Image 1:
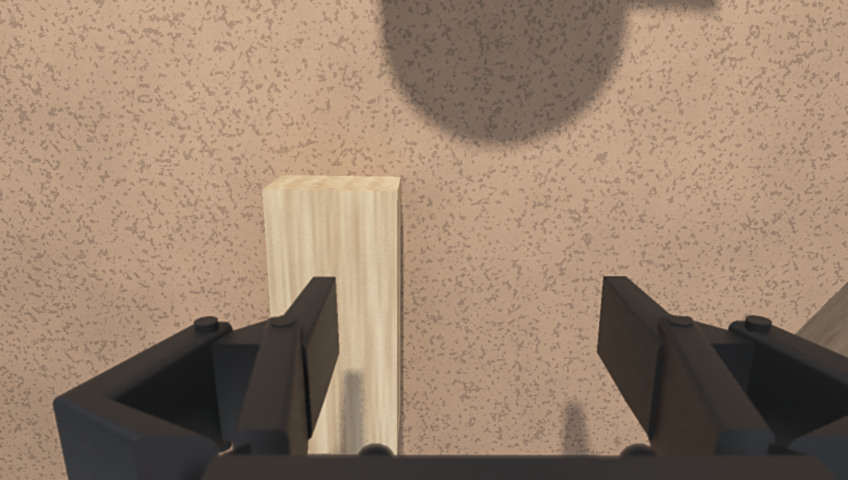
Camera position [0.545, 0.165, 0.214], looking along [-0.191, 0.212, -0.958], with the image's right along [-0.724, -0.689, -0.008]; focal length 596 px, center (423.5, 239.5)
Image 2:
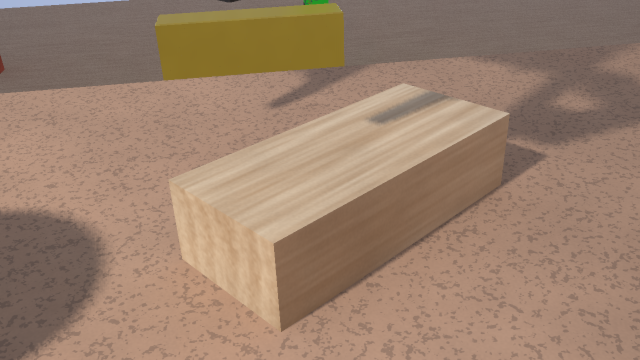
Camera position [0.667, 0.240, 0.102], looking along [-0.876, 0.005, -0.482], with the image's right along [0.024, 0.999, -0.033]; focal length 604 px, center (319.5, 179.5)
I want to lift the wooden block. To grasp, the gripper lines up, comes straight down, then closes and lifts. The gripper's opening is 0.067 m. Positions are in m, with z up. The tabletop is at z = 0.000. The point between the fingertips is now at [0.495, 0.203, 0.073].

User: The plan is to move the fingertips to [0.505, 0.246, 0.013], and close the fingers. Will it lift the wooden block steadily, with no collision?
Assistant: Yes.

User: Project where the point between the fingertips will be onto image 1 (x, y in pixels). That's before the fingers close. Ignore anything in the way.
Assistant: [355, 310]

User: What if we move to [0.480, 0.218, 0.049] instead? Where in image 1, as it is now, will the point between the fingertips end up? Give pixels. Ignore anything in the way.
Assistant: [460, 348]

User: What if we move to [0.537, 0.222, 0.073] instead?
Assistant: [292, 258]
